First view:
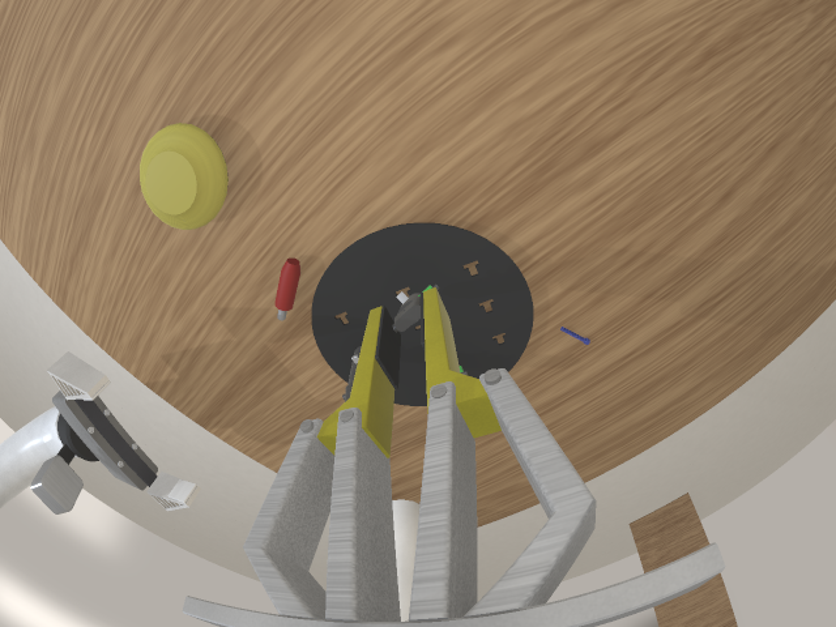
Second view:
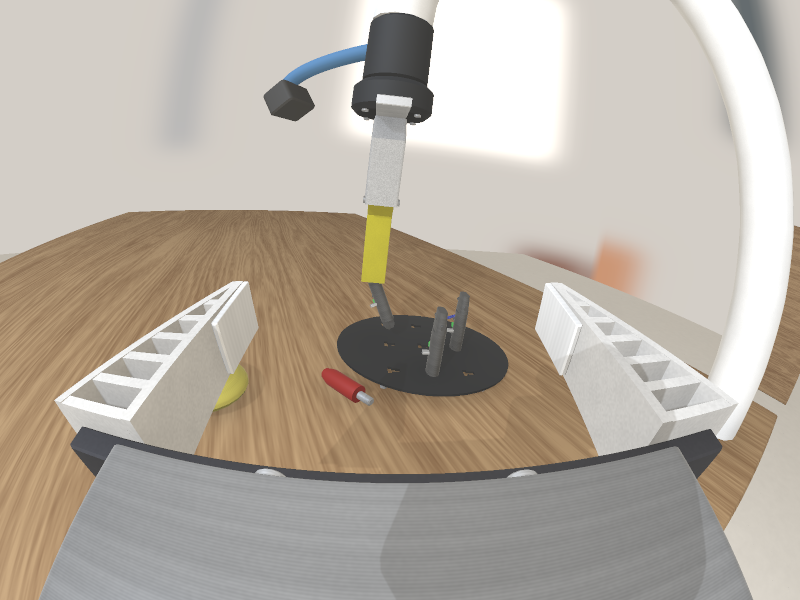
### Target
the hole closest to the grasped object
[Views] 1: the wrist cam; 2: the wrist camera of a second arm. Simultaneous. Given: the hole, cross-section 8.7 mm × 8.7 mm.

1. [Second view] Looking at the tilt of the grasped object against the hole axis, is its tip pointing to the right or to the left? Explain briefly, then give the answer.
Tip at [390, 328]
30 mm back along its center line: [378, 293]
If it were straight, that would be at [394, 292]
The difference has a component of 16.3 px to the left
At about 1.27 px/mm, that's 16.3 / 1.27 = 12.8 mm
Its back end leans asin(12.8 / 30) = 25° that way, so its tip points to the right
=> right
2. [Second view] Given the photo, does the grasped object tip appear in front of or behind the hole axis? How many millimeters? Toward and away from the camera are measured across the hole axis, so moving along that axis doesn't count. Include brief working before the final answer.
The second view: tip at [390, 328], hole at [389, 344]
The first view: tip at [413, 302], hole at [404, 295]
Let g be the gap along the axis, d the offset away from the second view's camera, and s the offset to the right in the second view
s ≈ -0.6 mm
In the second view it looks 12.9 mm out along the axis: 0.9 g + 0.43 d = 12.9
In the first view it looks 5.2 mm across the axis (right is positive): 0.93 d + 0.36 s = 5.2
Solving: g = 11.6 mm, d = 5.8 mm
=> behind, 5.8 mm
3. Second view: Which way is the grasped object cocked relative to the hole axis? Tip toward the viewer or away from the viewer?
toward
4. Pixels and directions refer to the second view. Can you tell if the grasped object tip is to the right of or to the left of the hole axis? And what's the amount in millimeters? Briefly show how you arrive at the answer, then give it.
Tip at [390, 328], hole at [389, 344]
Gap along the axis ≈ 11.6 mm
Pushed straight in, it lands at [389, 340]
Its miss has a component of 0.7 px to the left
Scale that way ≈ 1.23 px/mm
Offset = 0.7 / 1.23 = 0.6 mm
=> left, 0.6 mm
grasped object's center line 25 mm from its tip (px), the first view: [412, 308]
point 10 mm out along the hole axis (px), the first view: [404, 304]
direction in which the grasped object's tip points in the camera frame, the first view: [0.02, -0.14, 0.99]
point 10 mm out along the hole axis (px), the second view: [390, 332]
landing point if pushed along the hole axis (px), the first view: [414, 292]
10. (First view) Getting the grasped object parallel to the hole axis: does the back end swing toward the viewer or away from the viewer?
away
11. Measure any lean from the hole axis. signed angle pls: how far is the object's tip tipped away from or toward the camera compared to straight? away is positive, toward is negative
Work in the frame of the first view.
+26°
